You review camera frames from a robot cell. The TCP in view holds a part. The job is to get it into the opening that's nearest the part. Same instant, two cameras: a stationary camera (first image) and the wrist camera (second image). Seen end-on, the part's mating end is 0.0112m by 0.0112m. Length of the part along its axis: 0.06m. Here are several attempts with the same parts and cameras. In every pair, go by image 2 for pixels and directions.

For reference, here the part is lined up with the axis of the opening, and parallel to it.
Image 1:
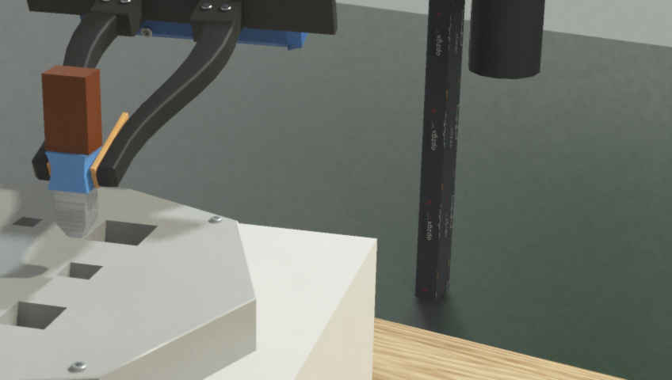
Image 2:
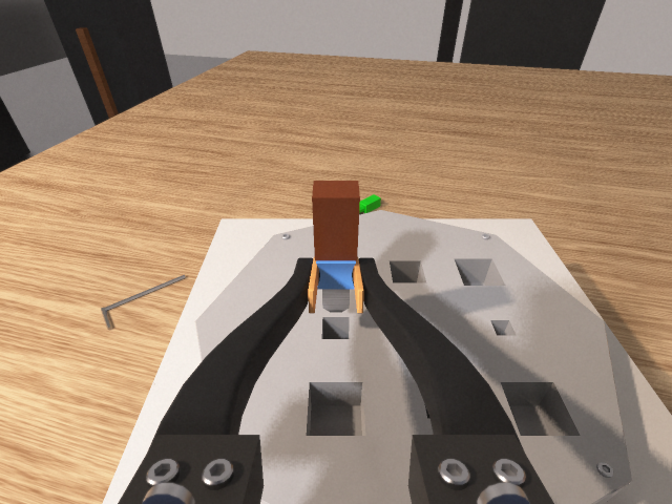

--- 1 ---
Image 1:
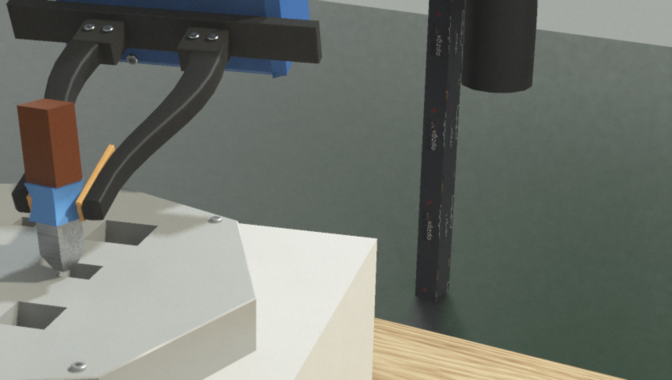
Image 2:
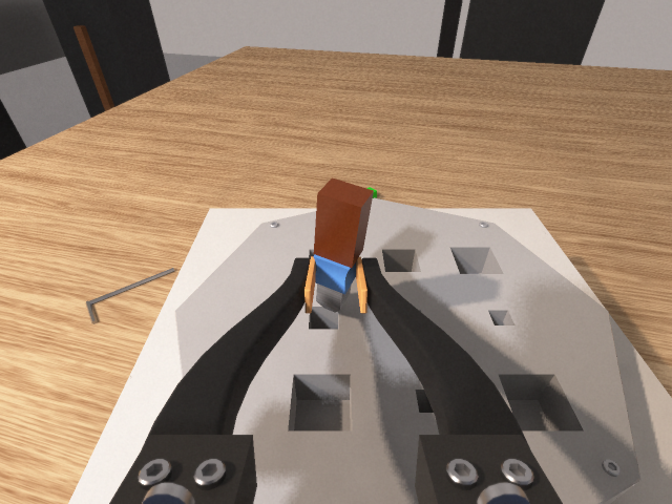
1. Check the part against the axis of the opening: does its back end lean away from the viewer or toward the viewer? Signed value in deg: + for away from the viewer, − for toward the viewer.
-2
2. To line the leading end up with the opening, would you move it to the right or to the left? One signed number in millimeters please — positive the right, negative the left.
-3.7

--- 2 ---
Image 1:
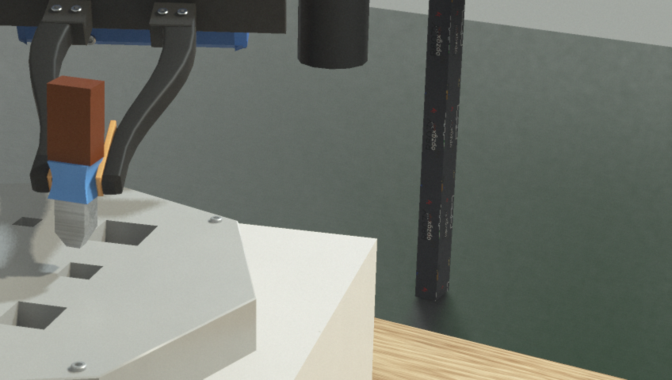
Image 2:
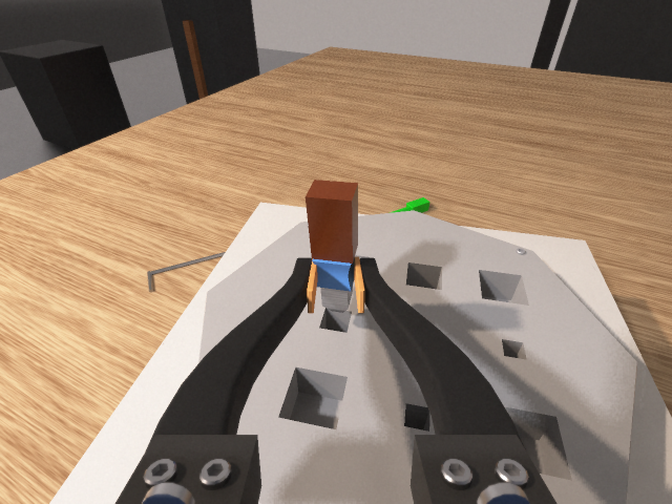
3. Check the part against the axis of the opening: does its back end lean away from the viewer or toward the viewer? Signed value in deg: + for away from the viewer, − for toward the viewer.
-1
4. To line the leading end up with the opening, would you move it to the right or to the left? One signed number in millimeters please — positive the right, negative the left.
-1.1

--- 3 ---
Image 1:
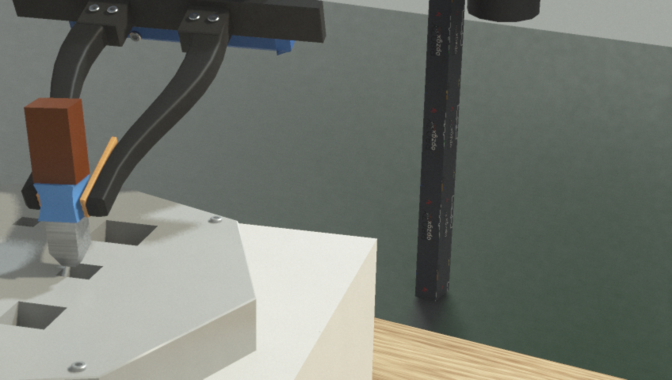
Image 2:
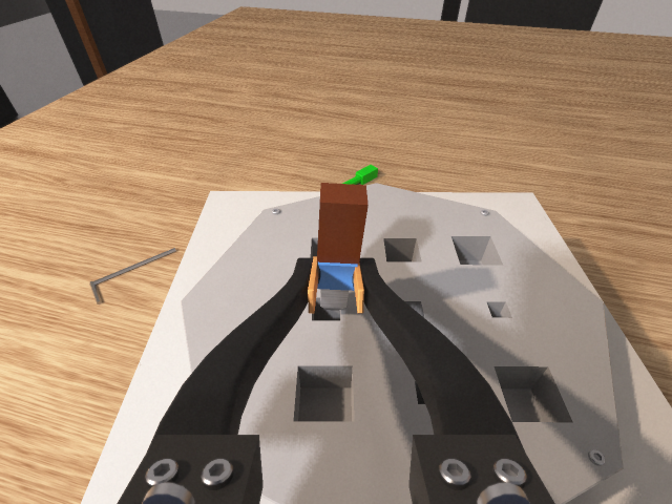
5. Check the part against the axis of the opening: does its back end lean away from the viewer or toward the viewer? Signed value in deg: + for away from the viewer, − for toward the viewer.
1
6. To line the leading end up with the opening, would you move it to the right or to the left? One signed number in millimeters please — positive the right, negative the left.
-2.7

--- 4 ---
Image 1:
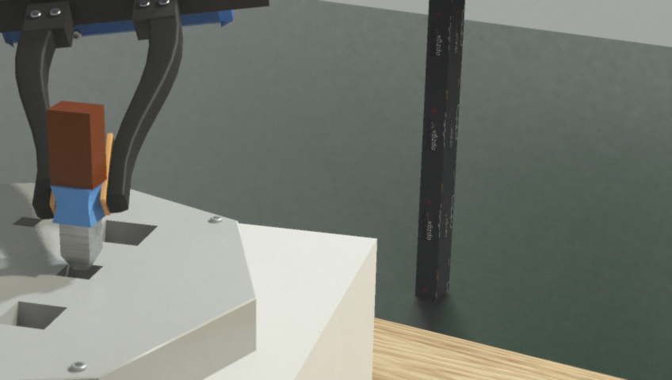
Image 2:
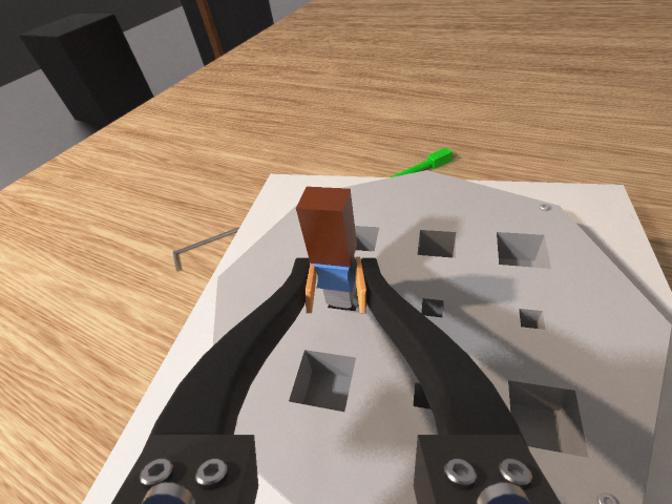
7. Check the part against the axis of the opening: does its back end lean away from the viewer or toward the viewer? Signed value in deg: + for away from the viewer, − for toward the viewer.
0
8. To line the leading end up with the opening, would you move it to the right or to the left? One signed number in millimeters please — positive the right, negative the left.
0.9

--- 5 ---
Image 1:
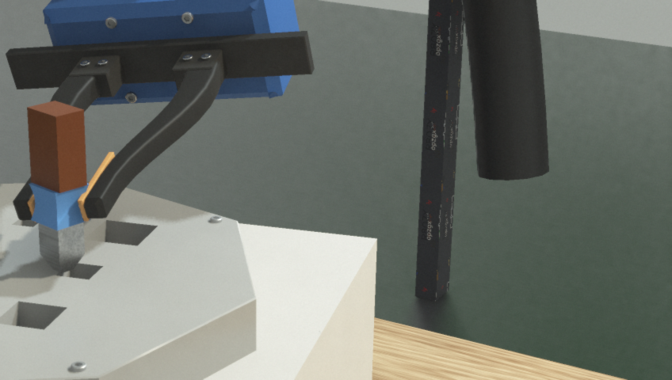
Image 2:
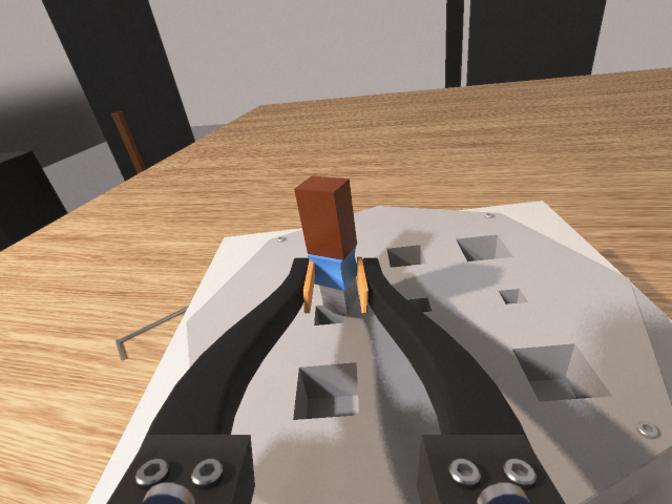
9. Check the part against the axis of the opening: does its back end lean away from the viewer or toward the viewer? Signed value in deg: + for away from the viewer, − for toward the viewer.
0
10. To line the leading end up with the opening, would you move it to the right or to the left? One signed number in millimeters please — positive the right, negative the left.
-6.0
